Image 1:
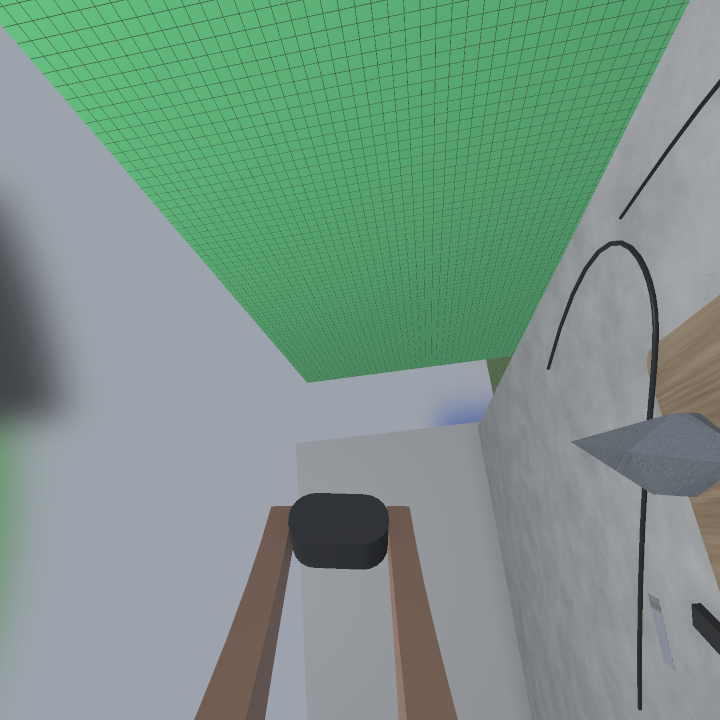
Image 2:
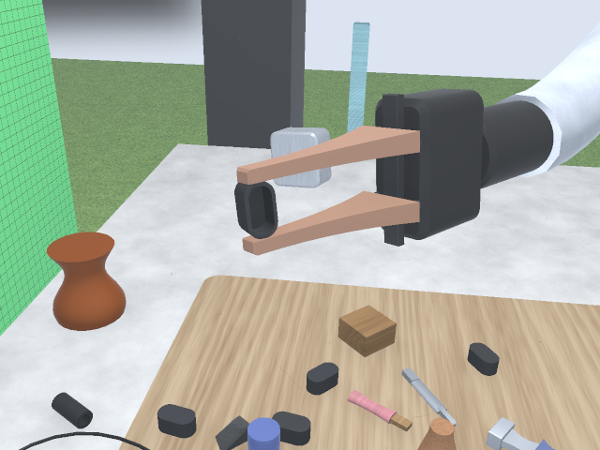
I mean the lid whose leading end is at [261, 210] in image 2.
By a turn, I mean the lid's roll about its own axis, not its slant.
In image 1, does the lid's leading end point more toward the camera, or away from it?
away

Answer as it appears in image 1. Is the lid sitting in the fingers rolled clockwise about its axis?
yes

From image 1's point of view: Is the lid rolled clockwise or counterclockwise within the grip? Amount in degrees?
2.7° clockwise

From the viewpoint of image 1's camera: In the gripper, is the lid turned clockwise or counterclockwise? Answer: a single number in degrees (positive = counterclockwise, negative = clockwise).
-2.7

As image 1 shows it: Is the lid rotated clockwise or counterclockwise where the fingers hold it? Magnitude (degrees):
2.7° clockwise
